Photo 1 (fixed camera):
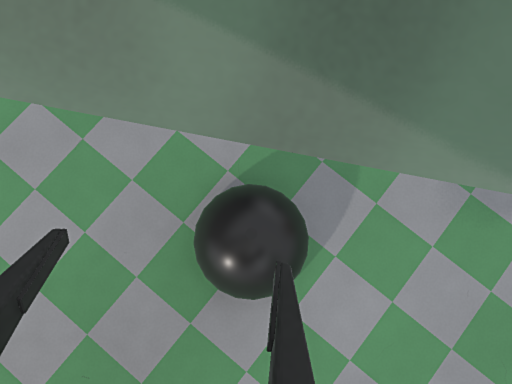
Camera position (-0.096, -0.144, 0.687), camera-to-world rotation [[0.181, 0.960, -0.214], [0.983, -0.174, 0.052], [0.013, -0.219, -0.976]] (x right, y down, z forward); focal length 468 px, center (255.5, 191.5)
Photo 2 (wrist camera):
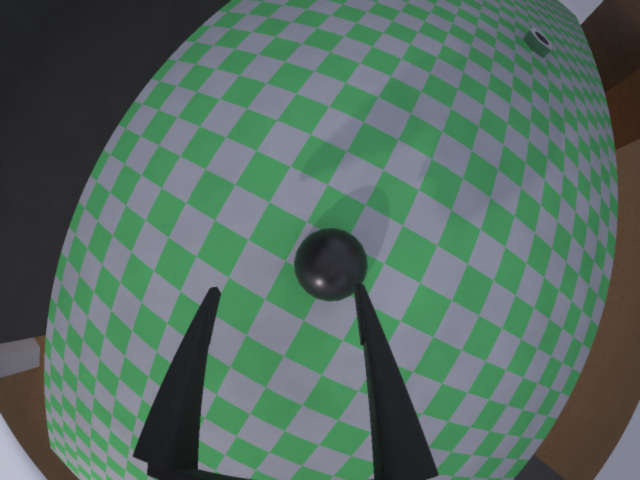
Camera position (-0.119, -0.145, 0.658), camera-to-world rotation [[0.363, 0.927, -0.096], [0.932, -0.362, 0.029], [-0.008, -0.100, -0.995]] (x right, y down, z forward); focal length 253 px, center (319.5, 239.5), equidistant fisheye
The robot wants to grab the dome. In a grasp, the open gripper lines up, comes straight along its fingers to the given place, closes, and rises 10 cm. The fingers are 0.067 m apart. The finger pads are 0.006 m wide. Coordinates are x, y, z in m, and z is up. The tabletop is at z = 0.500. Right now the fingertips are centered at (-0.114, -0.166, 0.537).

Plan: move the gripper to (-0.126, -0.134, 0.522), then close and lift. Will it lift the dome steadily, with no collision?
No.
